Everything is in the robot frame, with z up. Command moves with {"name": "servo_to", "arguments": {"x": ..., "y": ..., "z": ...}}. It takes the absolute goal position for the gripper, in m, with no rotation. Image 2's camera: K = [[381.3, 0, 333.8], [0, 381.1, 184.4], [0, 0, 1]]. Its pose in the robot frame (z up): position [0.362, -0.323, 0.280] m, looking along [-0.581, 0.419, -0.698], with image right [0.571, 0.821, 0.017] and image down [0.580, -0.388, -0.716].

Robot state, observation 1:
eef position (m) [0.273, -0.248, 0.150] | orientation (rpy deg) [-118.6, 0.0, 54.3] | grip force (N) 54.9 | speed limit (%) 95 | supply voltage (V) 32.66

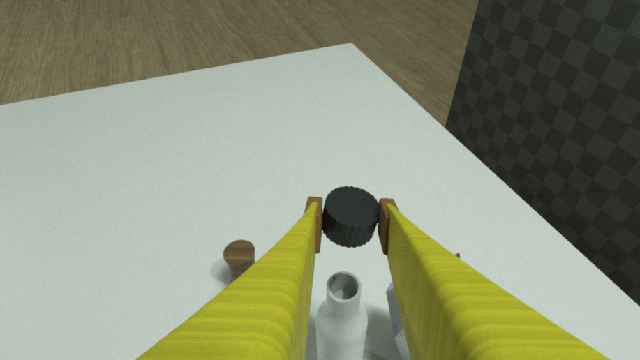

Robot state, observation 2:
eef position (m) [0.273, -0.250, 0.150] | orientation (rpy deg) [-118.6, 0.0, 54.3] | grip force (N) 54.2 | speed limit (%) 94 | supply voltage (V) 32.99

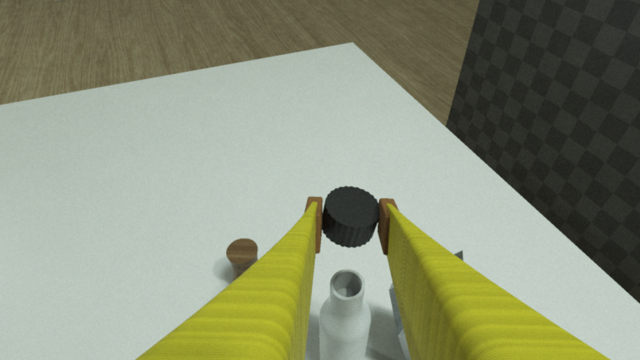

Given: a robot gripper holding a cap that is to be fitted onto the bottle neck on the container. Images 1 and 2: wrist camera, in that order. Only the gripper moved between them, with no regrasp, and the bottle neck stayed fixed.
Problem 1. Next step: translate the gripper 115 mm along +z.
{"name": "servo_to", "arguments": {"x": 0.273, "y": -0.250, "z": 0.265}}
